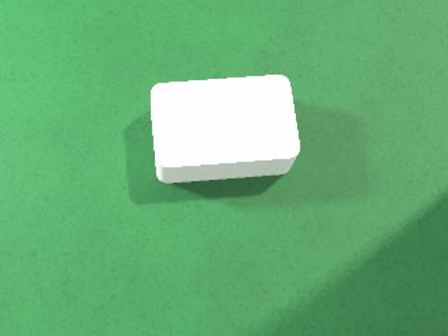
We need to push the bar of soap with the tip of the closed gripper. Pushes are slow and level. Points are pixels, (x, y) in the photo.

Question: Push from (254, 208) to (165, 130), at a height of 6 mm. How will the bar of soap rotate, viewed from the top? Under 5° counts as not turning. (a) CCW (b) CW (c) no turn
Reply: b
